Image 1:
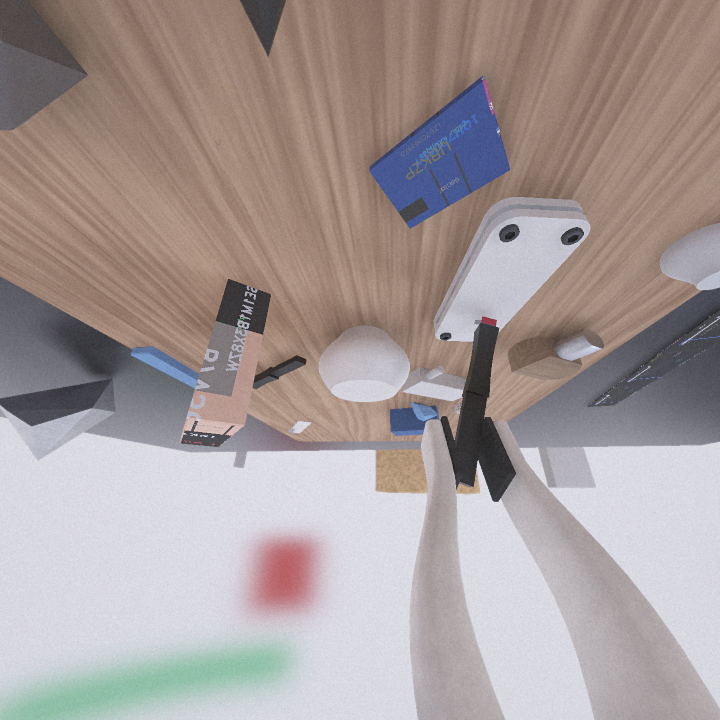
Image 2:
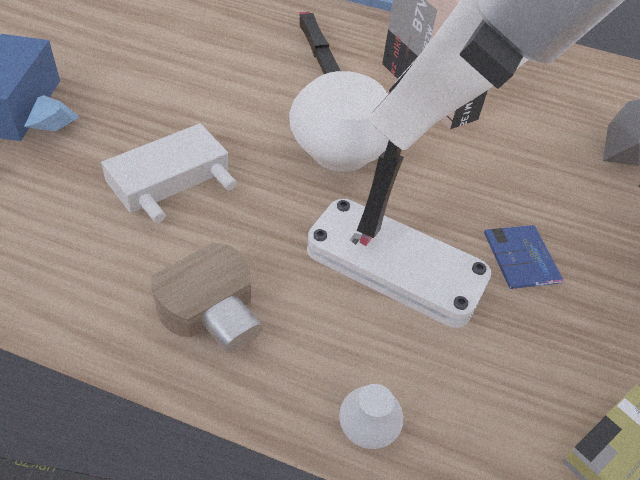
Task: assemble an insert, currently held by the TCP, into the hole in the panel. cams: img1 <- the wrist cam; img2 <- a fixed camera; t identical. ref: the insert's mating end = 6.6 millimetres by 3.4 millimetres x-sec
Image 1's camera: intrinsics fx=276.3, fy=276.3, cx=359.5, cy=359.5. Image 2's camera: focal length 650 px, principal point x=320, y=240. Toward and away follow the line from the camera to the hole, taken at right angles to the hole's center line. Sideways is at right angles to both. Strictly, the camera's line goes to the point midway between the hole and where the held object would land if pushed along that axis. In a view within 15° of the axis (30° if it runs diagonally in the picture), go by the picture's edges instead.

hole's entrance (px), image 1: x=480, y=322
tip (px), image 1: x=488, y=320
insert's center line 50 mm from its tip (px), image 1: x=470, y=420
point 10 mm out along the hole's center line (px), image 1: x=484, y=340
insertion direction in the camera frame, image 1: [0.02, -0.90, 0.44]
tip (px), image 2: x=364, y=241
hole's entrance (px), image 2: x=355, y=238
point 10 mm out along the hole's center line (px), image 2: x=358, y=222
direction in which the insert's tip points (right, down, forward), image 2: [-0.22, 0.82, 0.53]
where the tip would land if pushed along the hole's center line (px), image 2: x=364, y=244
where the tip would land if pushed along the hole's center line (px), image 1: x=487, y=316
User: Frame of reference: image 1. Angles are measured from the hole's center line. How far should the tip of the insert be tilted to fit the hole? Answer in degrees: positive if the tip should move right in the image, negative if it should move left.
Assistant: -16°
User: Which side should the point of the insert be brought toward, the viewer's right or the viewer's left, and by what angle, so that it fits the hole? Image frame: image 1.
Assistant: The viewer's left, 16°
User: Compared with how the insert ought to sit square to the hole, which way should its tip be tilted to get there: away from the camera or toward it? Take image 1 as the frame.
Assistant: Toward it
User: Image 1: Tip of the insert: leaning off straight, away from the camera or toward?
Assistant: Away
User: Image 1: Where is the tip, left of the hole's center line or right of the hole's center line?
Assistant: right
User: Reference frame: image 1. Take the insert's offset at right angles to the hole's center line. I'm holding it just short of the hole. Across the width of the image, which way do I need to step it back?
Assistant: To the left.
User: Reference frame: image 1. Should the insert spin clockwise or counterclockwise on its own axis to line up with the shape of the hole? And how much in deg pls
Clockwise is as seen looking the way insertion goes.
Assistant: clockwise, 3°
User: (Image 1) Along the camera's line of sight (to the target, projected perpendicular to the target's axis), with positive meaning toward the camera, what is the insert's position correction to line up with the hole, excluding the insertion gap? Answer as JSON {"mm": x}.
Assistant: {"mm": -3.4}
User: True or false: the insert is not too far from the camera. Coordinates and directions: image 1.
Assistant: True
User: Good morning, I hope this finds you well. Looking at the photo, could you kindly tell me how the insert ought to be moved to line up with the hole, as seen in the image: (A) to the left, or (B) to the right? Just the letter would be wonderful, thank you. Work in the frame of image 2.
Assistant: A
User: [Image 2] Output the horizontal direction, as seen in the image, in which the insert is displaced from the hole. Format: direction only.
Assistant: right
